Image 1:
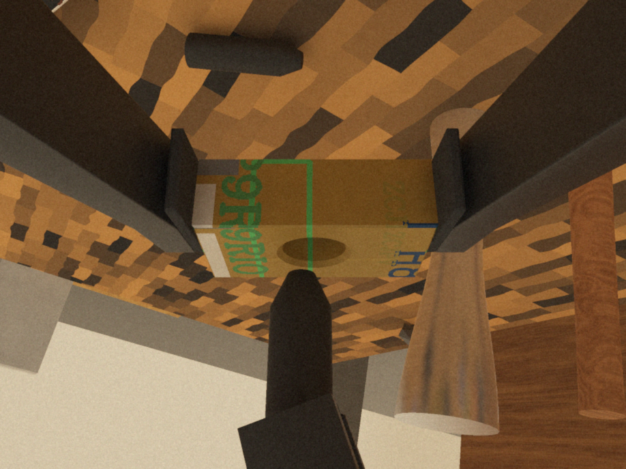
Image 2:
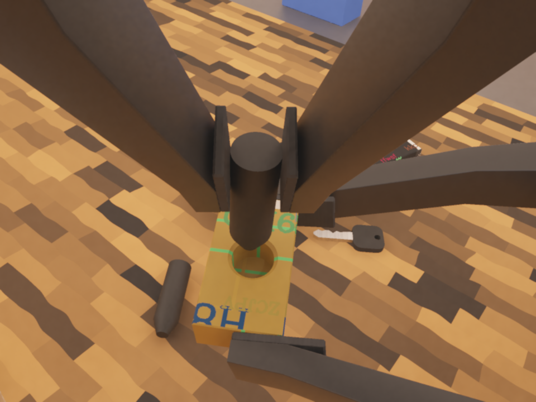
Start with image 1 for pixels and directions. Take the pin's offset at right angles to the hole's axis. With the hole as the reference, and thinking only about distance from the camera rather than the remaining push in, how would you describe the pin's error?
Further from the camera than the target
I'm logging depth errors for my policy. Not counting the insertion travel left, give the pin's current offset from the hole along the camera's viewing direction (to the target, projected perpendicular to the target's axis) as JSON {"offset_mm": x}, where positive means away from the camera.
{"offset_mm": 2}
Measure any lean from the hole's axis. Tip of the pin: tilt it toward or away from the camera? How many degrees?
Toward, 2°
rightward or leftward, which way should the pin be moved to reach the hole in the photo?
rightward
